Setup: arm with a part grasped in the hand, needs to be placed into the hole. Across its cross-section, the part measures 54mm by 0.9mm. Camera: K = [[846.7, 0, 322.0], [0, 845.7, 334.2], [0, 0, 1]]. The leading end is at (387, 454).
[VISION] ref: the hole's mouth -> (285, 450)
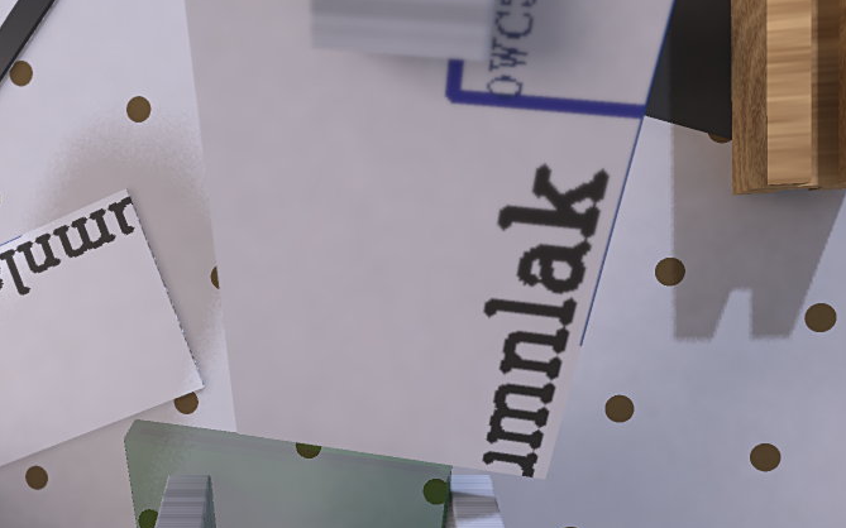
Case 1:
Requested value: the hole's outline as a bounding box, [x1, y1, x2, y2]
[140, 427, 436, 474]

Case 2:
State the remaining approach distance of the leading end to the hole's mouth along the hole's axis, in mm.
2 mm

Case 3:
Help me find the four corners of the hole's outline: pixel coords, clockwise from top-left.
(144, 427), (436, 466), (436, 474), (140, 434)

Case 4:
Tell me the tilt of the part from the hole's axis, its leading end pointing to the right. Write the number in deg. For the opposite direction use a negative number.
1

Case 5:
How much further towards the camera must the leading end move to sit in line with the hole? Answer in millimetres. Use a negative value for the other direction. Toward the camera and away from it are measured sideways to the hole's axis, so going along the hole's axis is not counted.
-3

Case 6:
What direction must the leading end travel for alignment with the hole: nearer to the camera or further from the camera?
Further

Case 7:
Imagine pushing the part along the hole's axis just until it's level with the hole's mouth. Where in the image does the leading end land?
(386, 465)

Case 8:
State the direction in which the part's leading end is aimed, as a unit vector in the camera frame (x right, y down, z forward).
[0.01, 0.73, 0.68]

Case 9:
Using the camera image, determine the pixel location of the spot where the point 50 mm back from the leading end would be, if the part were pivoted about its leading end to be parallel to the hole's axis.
(405, 185)

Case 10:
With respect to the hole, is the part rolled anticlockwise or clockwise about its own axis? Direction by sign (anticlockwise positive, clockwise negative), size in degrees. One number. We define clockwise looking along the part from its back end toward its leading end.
0

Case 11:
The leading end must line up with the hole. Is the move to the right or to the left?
Left

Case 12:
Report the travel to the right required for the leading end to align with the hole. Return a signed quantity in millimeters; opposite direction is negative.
-18

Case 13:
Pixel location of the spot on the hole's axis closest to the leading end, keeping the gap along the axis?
(285, 439)

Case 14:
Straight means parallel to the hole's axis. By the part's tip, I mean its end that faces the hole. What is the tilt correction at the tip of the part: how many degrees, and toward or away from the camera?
10° toward the camera

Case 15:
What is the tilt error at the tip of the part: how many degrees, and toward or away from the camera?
10° away from the camera
